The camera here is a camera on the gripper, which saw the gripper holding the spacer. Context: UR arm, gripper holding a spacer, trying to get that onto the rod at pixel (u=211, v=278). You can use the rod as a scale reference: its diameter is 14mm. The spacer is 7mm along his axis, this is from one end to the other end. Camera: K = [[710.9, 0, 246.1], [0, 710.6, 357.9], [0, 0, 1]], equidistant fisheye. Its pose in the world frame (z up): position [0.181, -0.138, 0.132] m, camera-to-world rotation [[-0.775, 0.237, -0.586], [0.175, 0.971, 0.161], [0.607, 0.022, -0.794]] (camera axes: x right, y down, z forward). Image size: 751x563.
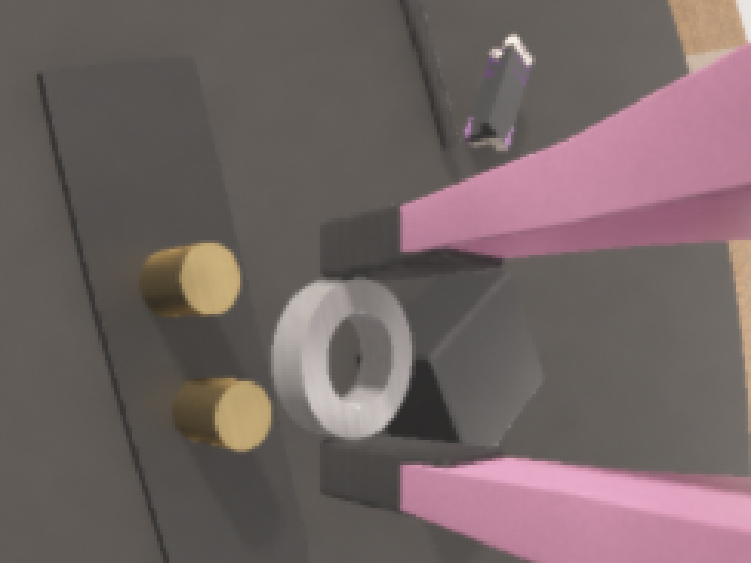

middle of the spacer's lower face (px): (329, 356)
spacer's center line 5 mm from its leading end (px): (352, 358)
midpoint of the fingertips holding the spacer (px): (350, 358)
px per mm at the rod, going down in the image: 5.2
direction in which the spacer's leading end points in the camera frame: [-0.61, -0.05, 0.79]
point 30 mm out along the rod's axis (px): (317, 265)
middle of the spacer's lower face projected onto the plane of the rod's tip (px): (211, 353)
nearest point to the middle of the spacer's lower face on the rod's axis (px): (329, 264)
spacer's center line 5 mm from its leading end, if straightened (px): (352, 357)
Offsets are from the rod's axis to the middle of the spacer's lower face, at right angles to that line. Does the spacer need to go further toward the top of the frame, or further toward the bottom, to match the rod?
Further toward the top
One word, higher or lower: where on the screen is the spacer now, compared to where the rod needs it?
lower
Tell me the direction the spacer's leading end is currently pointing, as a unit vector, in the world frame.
[-0.01, -0.03, -1.00]
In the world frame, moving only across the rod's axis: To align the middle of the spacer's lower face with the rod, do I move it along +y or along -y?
-y
